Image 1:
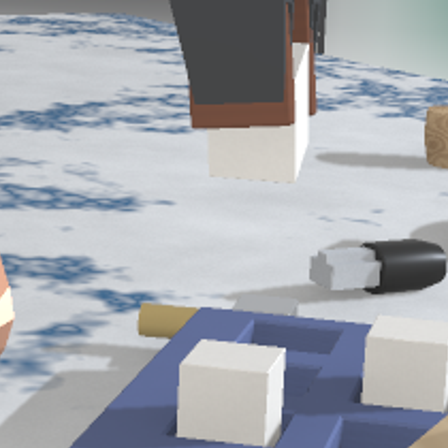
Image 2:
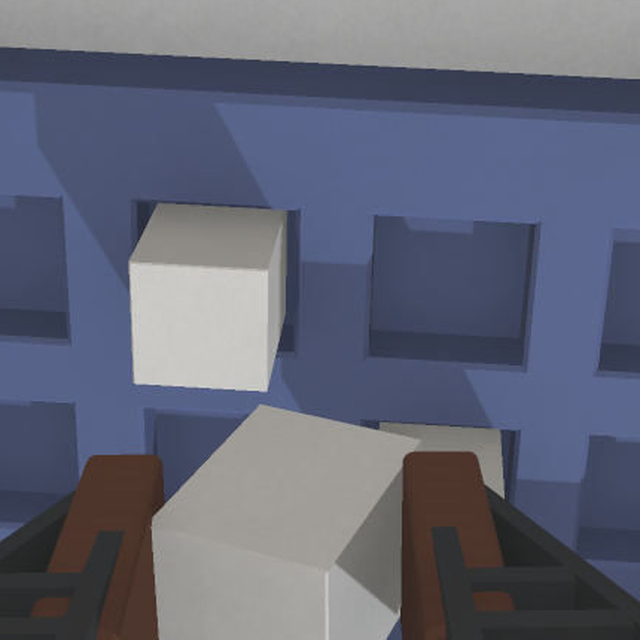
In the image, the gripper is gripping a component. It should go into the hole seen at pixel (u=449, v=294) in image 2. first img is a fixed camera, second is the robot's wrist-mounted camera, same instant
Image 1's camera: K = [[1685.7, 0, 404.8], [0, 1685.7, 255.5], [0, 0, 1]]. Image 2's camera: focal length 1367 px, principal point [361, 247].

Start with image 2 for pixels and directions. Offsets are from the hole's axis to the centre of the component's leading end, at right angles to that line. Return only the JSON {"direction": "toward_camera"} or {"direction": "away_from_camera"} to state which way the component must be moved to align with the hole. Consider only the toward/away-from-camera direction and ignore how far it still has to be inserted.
{"direction": "away_from_camera"}

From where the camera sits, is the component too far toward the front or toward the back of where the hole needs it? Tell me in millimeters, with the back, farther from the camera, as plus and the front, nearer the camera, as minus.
-0.8 mm

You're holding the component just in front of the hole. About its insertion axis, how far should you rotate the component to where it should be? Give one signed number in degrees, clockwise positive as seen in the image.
+2°

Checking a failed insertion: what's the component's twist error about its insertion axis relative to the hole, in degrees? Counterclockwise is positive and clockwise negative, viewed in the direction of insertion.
2°

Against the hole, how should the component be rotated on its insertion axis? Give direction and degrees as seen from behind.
Clockwise 2°

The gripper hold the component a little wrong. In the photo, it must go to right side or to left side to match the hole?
Right side

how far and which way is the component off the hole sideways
10.1 mm left

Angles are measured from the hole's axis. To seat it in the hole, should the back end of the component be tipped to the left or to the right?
right

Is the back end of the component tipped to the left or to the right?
left
